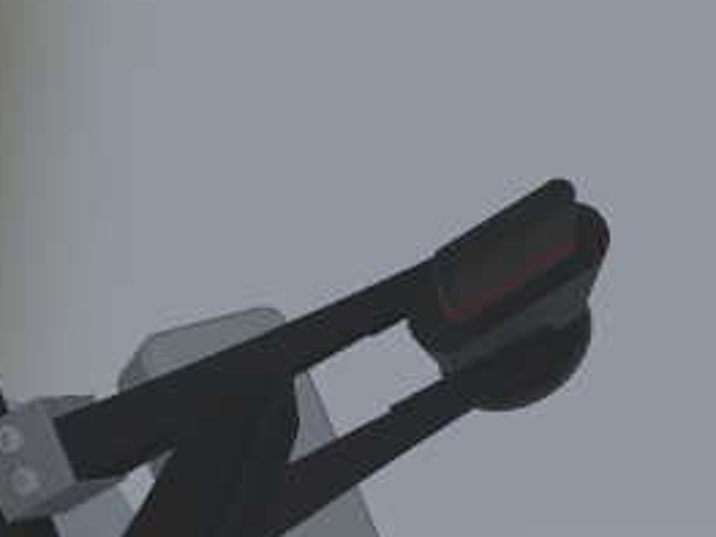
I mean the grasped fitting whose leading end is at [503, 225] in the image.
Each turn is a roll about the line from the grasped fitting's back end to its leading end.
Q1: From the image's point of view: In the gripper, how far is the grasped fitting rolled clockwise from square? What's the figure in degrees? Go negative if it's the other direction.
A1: -9
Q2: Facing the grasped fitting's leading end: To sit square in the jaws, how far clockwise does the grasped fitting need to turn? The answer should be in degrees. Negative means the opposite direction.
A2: 9
